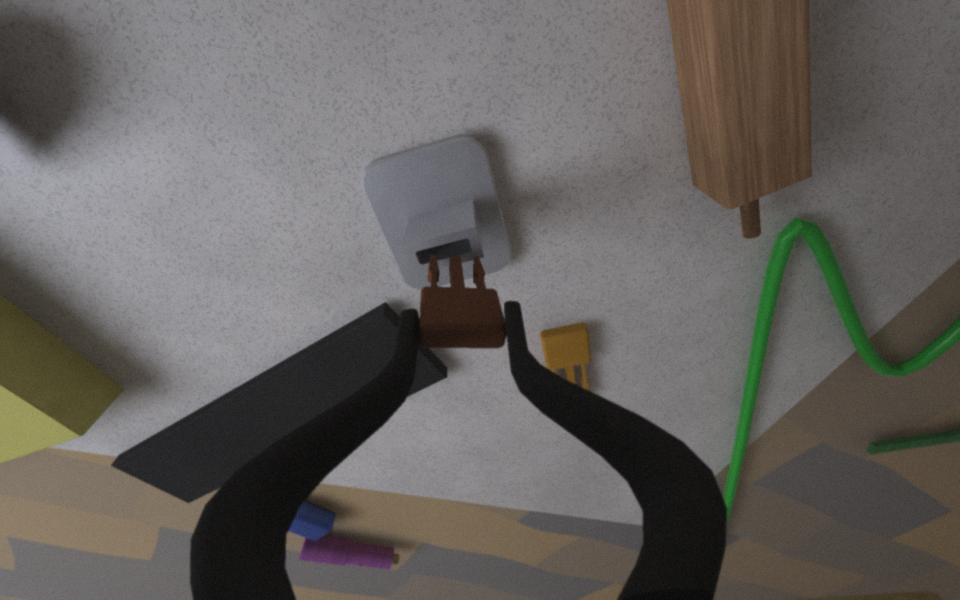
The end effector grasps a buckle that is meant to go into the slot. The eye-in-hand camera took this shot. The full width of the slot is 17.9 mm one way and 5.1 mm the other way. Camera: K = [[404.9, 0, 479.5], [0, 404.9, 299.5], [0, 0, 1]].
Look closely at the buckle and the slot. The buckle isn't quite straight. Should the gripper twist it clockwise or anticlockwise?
anticlockwise
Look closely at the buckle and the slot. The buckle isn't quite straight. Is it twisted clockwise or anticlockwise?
clockwise
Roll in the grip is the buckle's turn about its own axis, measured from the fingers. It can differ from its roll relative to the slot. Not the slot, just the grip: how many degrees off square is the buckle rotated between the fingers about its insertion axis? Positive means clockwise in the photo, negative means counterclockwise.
11°
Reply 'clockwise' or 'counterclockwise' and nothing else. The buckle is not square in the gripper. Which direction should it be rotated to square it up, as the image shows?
counterclockwise
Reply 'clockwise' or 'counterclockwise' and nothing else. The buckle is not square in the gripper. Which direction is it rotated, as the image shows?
clockwise
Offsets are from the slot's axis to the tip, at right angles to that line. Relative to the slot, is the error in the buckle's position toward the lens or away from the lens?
Away from the lens
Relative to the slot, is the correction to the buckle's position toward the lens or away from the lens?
Toward the lens
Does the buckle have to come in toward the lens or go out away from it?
in
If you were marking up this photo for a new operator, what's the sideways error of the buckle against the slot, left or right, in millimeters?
Right, 3.6 mm
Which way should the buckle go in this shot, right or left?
It should go left.
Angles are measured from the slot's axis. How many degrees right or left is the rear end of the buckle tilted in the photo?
3° right.
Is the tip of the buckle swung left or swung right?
It's swung left.
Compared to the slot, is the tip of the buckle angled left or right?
Left.
